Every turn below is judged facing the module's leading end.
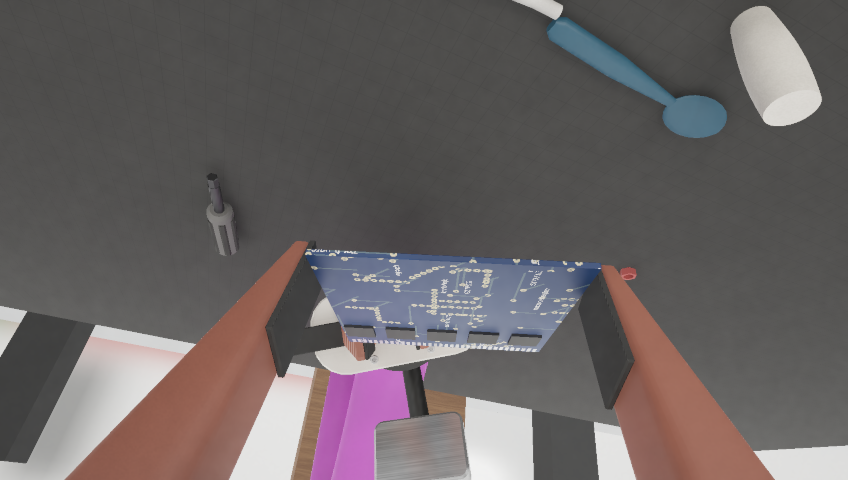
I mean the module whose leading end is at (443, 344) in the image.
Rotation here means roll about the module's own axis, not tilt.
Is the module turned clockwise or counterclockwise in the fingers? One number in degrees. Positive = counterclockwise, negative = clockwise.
-2

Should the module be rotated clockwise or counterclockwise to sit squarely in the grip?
counterclockwise
